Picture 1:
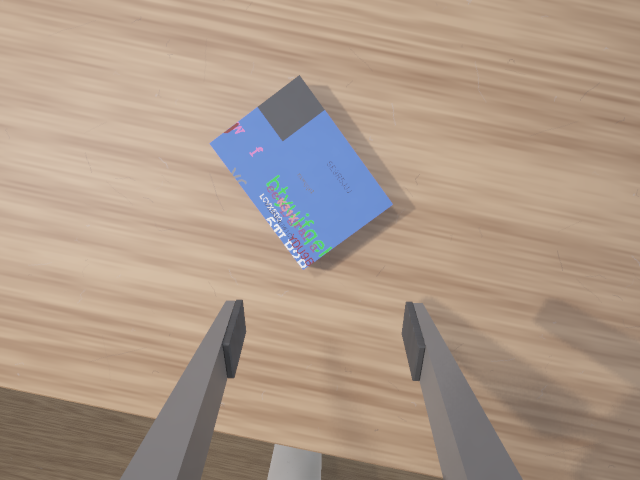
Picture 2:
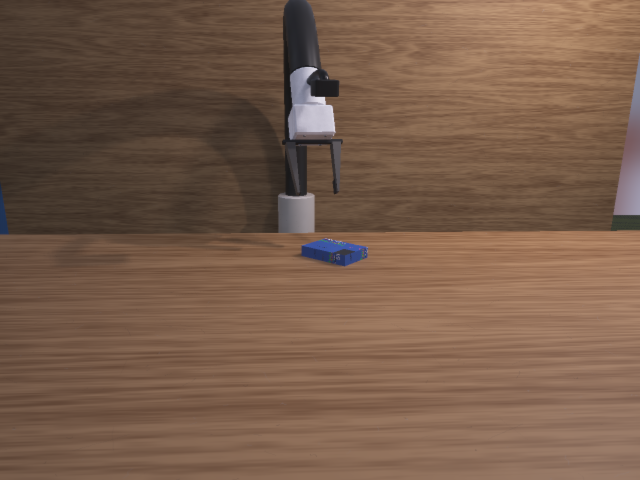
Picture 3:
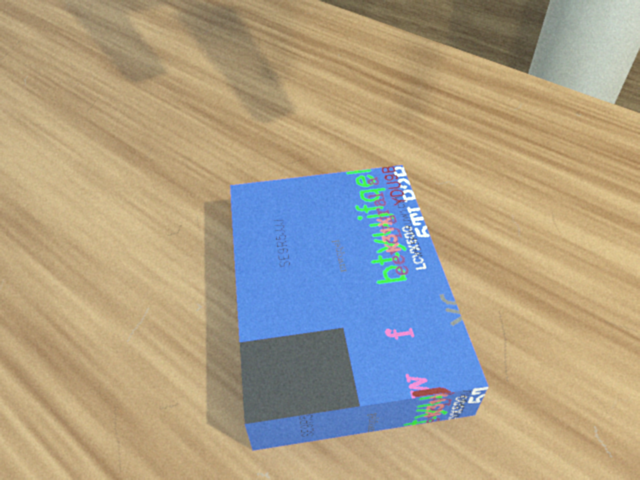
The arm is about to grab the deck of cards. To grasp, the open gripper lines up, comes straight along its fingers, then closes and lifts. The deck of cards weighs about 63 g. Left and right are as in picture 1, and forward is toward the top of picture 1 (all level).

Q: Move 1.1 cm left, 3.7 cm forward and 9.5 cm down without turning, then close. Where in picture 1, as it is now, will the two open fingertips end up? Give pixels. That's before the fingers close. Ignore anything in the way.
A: (256, 212) and (353, 213)

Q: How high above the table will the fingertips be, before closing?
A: -0.7 cm

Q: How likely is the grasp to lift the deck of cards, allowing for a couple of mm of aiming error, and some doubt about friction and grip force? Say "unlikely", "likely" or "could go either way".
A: unlikely

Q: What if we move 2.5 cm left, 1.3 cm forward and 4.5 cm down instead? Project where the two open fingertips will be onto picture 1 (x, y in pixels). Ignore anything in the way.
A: (209, 262) and (331, 264)

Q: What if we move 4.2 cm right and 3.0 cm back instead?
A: (362, 398) and (519, 400)
